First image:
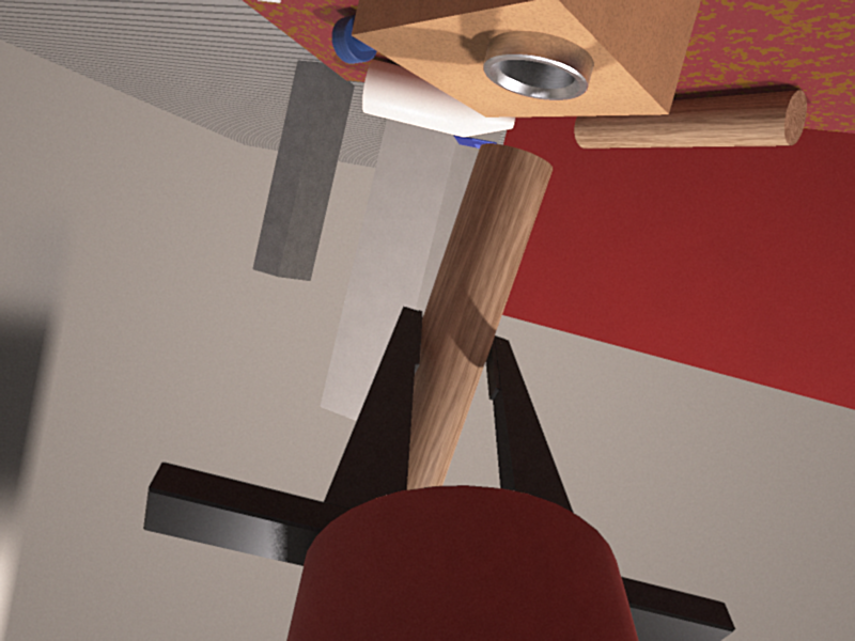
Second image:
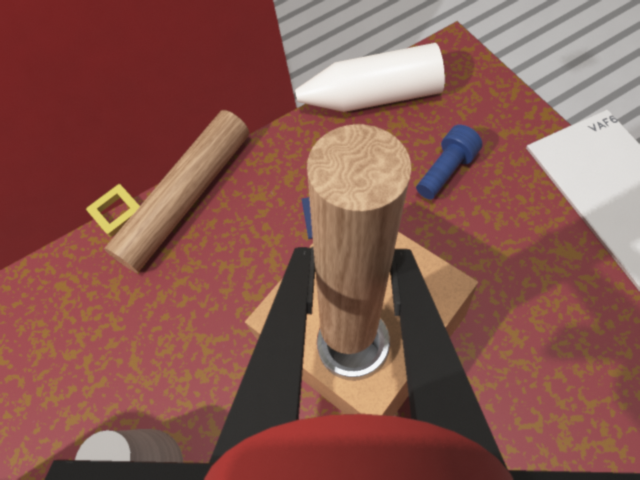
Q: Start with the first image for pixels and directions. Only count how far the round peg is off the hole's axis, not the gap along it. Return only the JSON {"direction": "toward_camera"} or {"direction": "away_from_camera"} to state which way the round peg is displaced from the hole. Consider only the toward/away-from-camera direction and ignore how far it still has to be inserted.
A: {"direction": "toward_camera"}
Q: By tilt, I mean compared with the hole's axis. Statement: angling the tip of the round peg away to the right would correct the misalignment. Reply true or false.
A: false
